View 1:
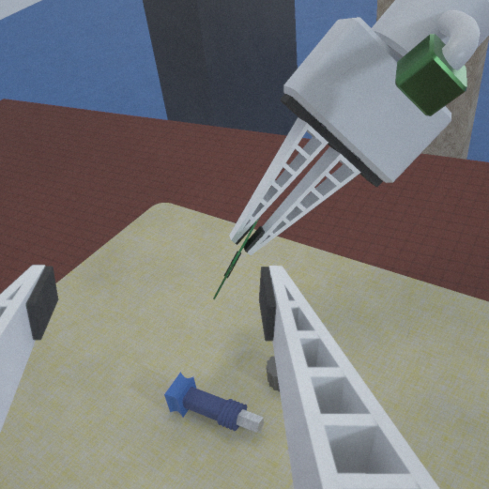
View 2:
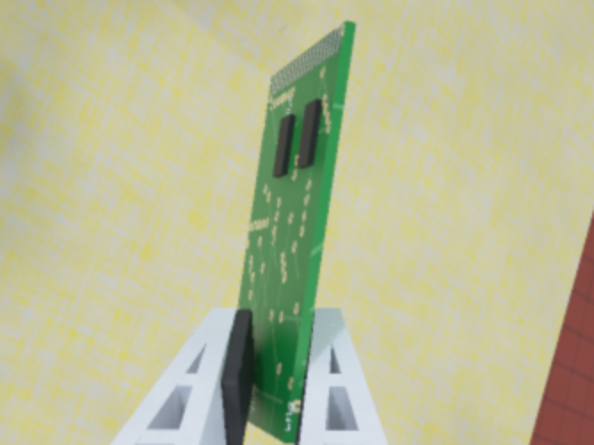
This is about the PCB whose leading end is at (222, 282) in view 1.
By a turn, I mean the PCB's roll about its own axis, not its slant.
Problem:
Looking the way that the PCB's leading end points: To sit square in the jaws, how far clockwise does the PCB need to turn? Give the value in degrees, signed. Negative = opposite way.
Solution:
-20
